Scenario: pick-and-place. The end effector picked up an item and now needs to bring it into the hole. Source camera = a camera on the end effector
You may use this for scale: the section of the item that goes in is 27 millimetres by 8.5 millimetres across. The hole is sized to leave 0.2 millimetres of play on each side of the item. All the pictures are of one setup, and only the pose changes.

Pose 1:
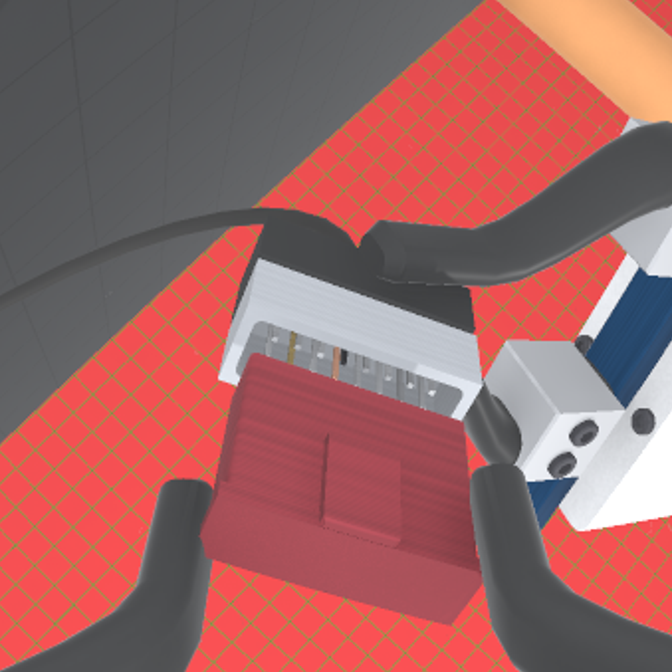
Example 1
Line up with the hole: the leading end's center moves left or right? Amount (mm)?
0.0 mm

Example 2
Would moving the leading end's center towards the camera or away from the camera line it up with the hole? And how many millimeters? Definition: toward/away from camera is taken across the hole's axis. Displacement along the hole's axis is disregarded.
0.0 mm

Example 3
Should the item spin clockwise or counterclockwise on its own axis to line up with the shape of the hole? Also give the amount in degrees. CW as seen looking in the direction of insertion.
0°

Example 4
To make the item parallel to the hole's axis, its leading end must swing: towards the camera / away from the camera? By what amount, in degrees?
0°
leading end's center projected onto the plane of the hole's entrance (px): (349, 383)

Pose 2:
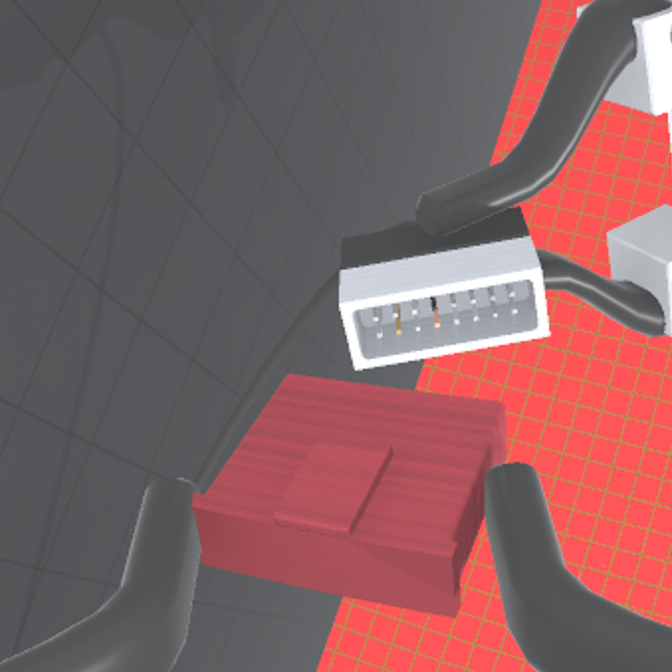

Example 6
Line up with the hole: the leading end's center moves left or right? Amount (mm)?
7.9 mm right

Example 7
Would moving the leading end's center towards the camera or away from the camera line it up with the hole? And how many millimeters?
7.8 mm away

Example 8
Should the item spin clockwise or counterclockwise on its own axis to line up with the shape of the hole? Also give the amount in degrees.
6° counterclockwise

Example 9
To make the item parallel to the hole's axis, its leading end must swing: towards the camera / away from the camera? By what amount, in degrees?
3° away
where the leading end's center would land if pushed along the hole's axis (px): (388, 280)

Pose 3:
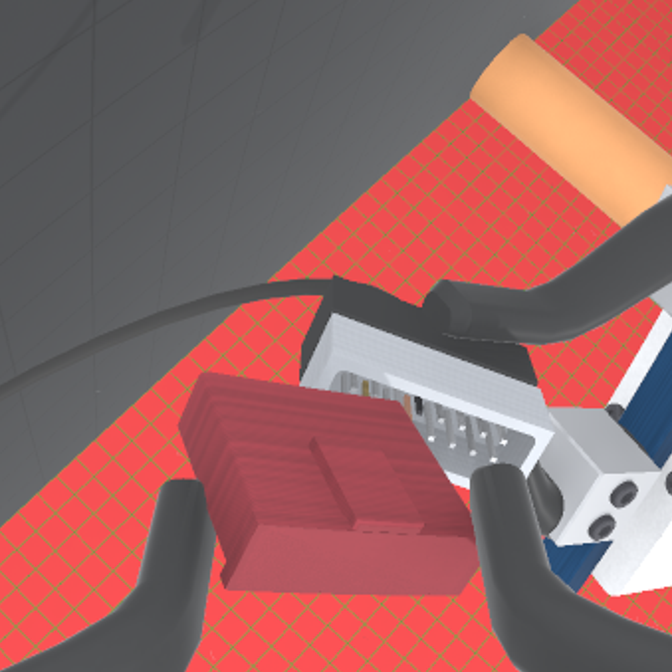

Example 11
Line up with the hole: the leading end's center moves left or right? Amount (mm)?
16.1 mm right

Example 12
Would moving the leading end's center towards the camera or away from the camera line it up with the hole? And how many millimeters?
6.6 mm away

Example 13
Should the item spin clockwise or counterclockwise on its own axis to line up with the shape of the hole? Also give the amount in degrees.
1° counterclockwise

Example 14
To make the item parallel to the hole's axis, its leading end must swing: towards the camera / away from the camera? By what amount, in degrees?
9° away
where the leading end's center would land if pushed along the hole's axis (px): (294, 391)

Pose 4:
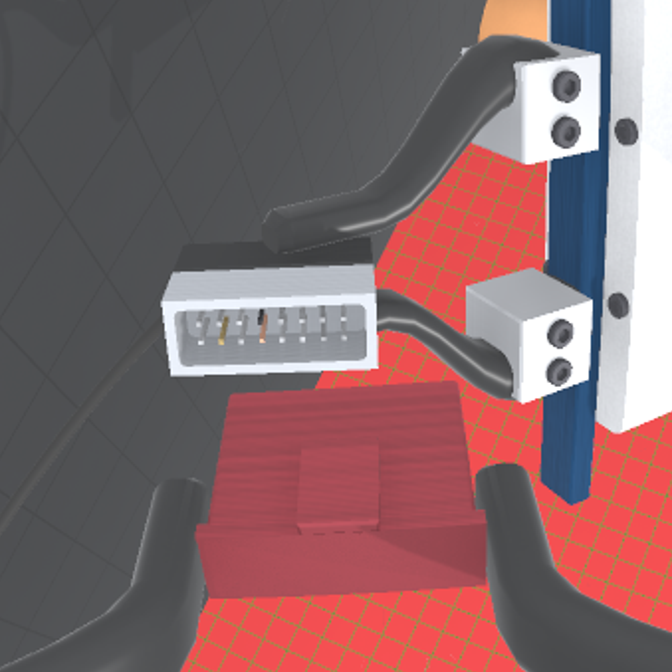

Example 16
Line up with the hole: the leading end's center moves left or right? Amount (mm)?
10.3 mm left

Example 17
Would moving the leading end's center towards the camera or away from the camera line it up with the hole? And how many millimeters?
3.3 mm away

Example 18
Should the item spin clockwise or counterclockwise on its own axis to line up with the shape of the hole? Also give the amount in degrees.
2° clockwise

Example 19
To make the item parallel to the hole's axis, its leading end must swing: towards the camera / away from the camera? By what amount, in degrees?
7° away
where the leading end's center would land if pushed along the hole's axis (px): (343, 319)

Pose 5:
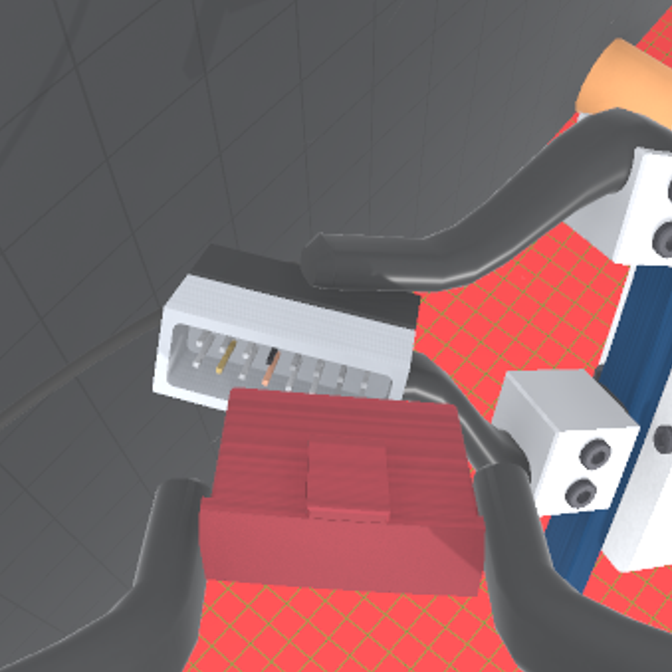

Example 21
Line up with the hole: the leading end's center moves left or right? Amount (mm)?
9.1 mm left

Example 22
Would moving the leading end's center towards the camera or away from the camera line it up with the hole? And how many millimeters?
1.0 mm towards

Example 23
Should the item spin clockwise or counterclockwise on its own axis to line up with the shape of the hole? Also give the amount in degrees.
6° clockwise
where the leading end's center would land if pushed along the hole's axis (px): (345, 411)

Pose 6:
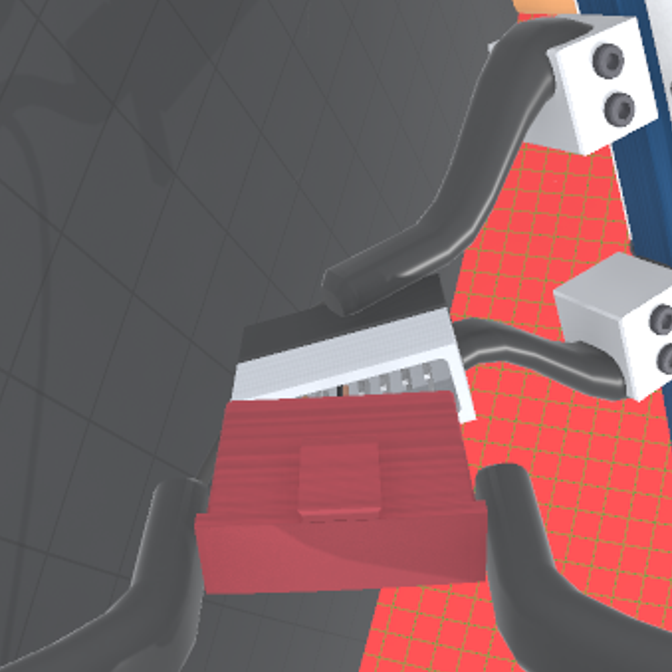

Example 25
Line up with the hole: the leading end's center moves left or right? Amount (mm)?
1.7 mm right

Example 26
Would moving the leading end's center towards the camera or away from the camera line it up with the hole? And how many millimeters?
5.4 mm away

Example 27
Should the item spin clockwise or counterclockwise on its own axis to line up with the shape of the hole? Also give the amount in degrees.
14° counterclockwise

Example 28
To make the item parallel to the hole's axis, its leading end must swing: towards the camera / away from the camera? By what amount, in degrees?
0°
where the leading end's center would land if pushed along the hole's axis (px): (340, 376)
